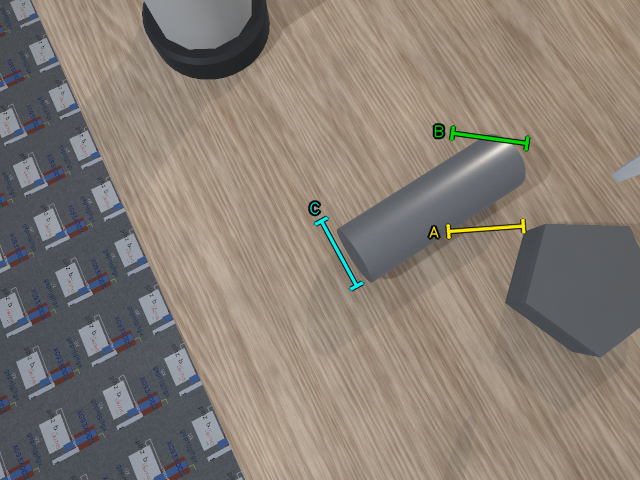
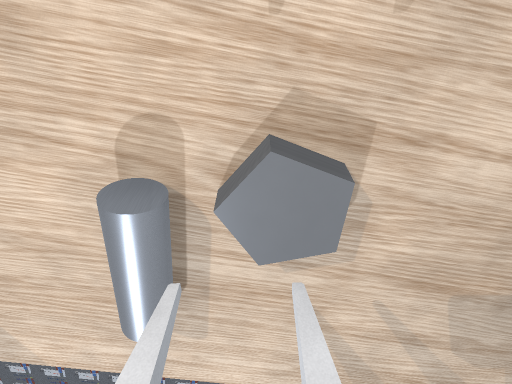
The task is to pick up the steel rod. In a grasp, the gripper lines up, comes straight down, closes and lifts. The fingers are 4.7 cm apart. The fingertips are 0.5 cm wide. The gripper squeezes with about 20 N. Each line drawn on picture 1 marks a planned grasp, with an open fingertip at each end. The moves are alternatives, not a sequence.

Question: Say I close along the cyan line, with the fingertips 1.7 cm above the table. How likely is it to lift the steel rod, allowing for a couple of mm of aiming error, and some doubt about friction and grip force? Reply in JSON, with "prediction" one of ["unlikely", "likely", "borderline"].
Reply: {"prediction": "unlikely"}

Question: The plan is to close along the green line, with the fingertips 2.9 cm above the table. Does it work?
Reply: No.
